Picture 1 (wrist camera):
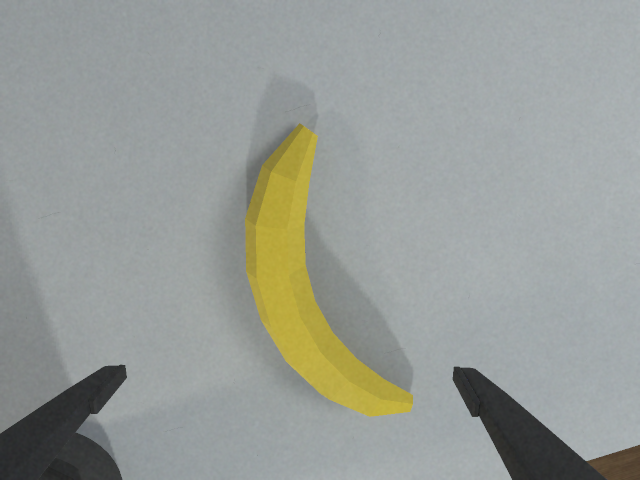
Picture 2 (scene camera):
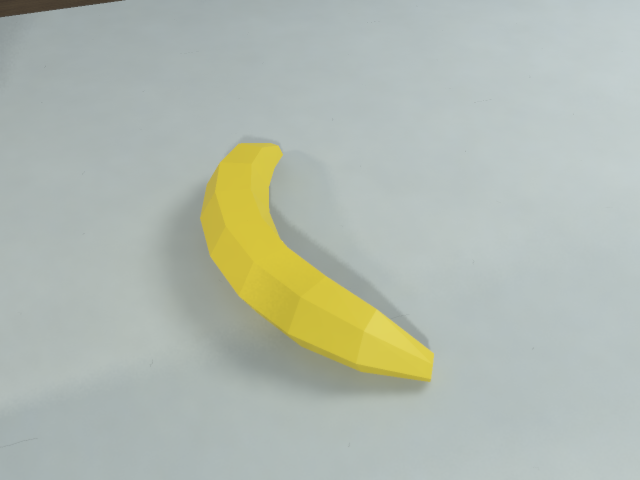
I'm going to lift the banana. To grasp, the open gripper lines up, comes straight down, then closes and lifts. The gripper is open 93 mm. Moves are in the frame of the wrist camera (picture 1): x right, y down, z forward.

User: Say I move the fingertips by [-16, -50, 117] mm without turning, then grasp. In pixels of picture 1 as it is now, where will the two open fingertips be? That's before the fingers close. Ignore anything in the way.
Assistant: [196, 217] and [358, 218]

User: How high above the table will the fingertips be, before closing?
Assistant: 10 mm

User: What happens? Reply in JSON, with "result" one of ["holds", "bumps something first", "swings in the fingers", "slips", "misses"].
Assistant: {"result": "holds"}
